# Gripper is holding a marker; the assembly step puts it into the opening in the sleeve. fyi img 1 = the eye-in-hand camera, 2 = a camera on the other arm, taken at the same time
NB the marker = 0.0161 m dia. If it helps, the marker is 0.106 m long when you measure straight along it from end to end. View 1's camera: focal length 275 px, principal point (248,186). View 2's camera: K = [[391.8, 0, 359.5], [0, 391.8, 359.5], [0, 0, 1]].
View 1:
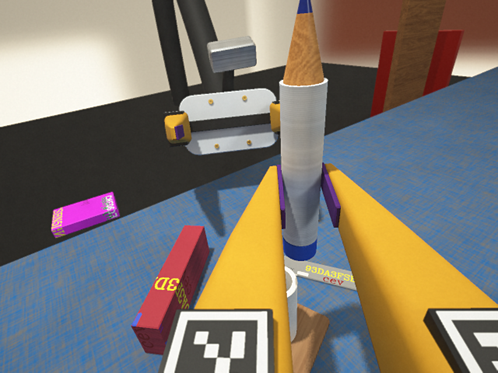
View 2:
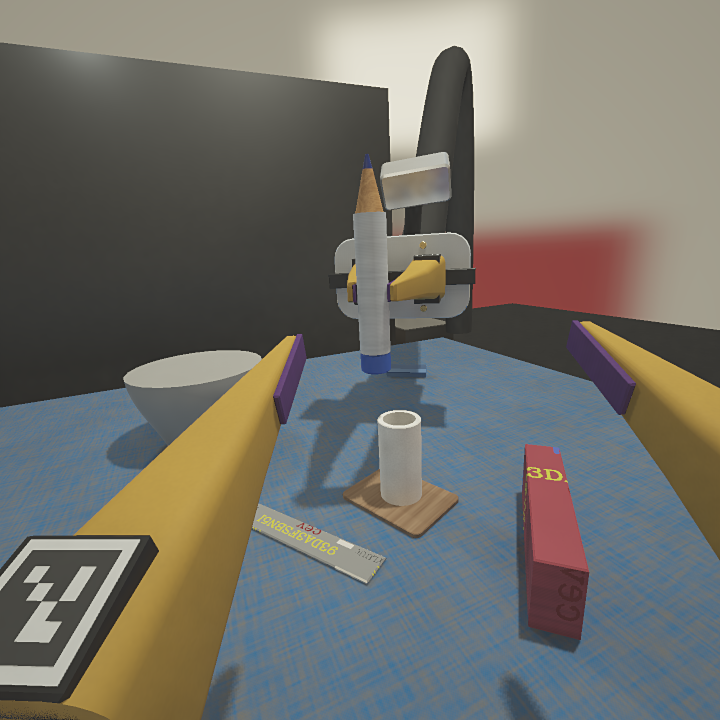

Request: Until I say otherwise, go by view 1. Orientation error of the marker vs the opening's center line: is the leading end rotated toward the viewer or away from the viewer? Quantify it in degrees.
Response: 0 degrees
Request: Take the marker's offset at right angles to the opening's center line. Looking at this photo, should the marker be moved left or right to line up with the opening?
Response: It should be moved left.
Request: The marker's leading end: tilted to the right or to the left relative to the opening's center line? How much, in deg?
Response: 0 degrees
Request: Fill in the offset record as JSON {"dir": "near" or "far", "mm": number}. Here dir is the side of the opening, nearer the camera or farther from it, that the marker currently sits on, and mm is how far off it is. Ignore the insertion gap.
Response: {"dir": "near", "mm": 2.2}
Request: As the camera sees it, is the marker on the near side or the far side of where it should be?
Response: the near side
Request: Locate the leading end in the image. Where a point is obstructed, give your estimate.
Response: (299,250)
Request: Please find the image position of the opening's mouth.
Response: (276,280)
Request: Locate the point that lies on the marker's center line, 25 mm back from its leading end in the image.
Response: (300,209)
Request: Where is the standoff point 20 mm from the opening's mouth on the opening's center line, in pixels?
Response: (274,255)
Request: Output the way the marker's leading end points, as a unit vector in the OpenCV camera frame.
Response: [0.08, 0.84, 0.53]
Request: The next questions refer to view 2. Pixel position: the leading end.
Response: (376,370)
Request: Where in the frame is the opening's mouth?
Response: (399,418)
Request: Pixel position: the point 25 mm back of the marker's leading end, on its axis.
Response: (374,324)
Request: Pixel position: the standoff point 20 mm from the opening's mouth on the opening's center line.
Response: (398,383)
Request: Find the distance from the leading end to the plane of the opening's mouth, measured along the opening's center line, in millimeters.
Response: 26.2
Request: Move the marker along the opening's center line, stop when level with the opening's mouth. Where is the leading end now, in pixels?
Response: (378,415)
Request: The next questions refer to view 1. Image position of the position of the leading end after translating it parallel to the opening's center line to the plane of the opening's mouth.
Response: (298,284)
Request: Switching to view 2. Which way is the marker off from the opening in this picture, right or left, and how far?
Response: Left, 11.5 mm
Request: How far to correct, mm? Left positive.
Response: -11.5 mm
